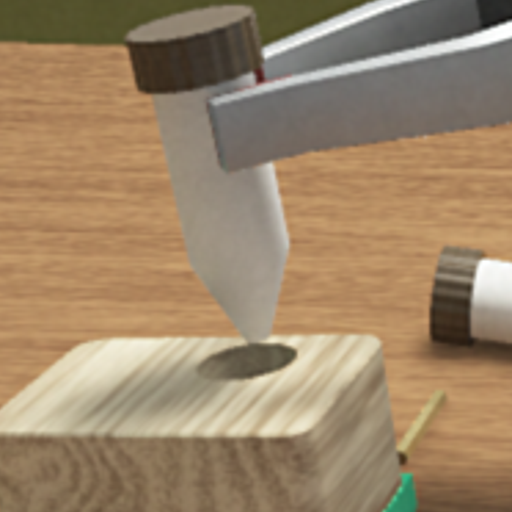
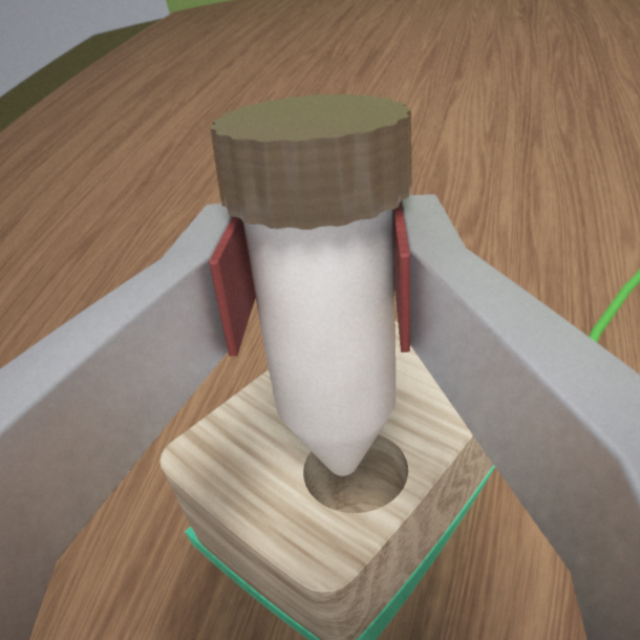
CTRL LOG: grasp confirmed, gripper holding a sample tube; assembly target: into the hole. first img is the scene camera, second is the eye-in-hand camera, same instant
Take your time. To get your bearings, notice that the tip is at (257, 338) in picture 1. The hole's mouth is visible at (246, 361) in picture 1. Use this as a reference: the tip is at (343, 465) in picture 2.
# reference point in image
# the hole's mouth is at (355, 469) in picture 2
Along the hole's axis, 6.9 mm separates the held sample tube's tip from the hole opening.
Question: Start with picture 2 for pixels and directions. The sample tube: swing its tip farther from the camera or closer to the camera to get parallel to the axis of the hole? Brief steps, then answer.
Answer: Tip at (343, 465)
50 mm back along its center line: (326, 309)
If it were straight, that would be at (328, 315)
The difference has a component of 6.8 px farther from the camera
At about 2.9 px/mm, that's 6.8 / 2.9 = 2.3 mm
Its back end leans asin(2.3 / 50) = 3° that way, so its tip points closer to the camera
Final answer: farther
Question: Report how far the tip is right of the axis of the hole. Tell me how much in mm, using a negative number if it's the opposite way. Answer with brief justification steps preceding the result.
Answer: Tip at (343, 465), hole at (355, 469)
Gap along the axis ≈ 6.9 mm
Pushed straight in, it lands at (344, 480)
Its miss has a component of 11.7 px left
Scale that way ≈ 3.67 px/mm
Offset = 11.7 / 3.67 = 3.2 mm
Final answer: -3.2
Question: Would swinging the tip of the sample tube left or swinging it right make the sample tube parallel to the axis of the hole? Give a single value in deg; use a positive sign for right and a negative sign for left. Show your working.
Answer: Tip at (343, 465)
50 mm back along its center line: (326, 309)
If it were straight, that would be at (328, 315)
The difference has a component of 0.8 px left
At about 4.89 px/mm, that's 0.8 / 4.89 = 0.2 mm
Its back end leans asin(0.2 / 50) = 0° that way
Final answer: 0
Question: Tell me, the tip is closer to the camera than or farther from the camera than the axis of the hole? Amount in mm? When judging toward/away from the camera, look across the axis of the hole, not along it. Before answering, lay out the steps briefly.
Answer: Picture 2: tip at (343, 465), hole at (355, 469)
Picture 1: tip at (257, 338), hole at (246, 361)
Let g be the gap along the axis, d the offset away from picture 2's camera, and s the offset to the right in picture 2
s ≈ -3.2 mm
In picture 2 it looks 1.4 mm out along the axis: 0.6 g + 0.8 d + 0.01 s = 1.4
In picture 1 it looks 5.8 mm out along the axis: 0.94 g - 0.1 d + 0.32 s = 5.8
Solving: g = 6.9 mm, d = -3.4 mm
Final answer: 3.4 mm closer
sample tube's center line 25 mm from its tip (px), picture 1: (239, 254)
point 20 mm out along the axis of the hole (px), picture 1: (235, 294)
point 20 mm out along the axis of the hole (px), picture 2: (351, 423)
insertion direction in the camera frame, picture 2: [0.03, 0.88, 0.48]
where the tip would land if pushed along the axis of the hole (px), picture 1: (261, 361)
